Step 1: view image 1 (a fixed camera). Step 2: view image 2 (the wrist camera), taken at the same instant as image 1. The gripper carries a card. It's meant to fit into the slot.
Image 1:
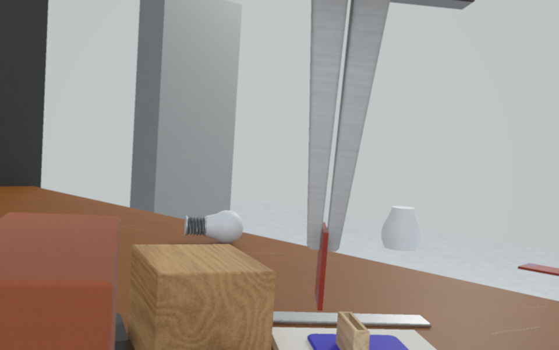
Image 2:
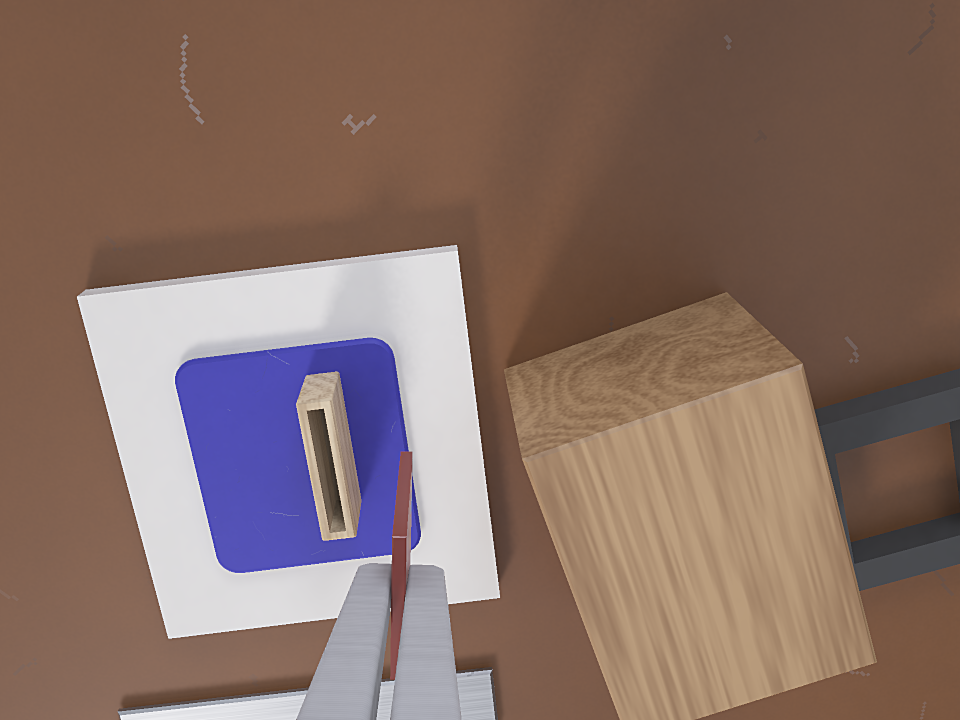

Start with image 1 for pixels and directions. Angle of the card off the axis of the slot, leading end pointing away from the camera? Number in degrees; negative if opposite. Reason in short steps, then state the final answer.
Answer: If it were straight, the card would be seen about 76° from end-on
It's seen about 73° from end-on
Its back end leans 76 - 73 = 3° closer to the camera, so its leading end points farther from the camera
Final answer: 3

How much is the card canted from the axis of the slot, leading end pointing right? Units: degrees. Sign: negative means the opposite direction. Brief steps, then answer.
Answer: Leading end at (318,301)
30 mm back along its center line: (324,231)
If it were straight, that would be at (323,231)
The difference has a component of 1.0 px right
At about 2.41 px/mm, that's 1.0 / 2.41 = 0.4 mm
Its back end leans asin(0.4 / 30) = 1° that way, so its leading end points left
Final answer: -1

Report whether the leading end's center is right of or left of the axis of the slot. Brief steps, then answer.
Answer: Leading end at (318,301), slot at (353,320)
Gap along the axis ≈ 5.7 mm
Pushed straight in, it lands at (317,315)
Its miss has a component of 36.0 px left
Scale that way ≈ 2.41 px/mm
Offset = 36.0 / 2.41 = 14.9 mm
Final answer: Left

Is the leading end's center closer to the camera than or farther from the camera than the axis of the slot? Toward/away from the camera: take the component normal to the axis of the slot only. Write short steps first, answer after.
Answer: Image 1: leading end at (318,301), slot at (353,320)
Image 2: leading end at (405,513), slot at (326,472)
Let g be the gap along the axis, d the offset away from image 1's camera, and s the offset to the right in image 1
s ≈ -14.9 mm
In image 1 it looks 6.3 mm out along the axis: 0.96 g + 0.27 d + 0.01 s = 6.3
In image 2 it looks 4.2 mm out along the axis: 0.46 g + 0.88 d + 0.11 s = 4.2
Solving: g = 5.7 mm, d = 3.7 mm
Final answer: Farther

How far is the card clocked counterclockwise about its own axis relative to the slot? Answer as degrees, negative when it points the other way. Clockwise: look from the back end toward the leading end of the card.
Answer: -9
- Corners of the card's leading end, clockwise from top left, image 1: (314,293), (319,293), (322,311), (317,310)
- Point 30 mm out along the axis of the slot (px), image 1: (358,248)
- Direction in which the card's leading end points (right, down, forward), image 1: [-0.07, 0.99, 0.11]
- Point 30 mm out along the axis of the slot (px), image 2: (306,560)
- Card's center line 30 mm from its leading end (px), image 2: (398,603)
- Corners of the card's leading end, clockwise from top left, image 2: (400,450), (412,451), (410,572), (398,572)
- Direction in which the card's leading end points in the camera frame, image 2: [-0.04, -0.29, 0.95]
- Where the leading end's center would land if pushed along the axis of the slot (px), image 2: (406,497)
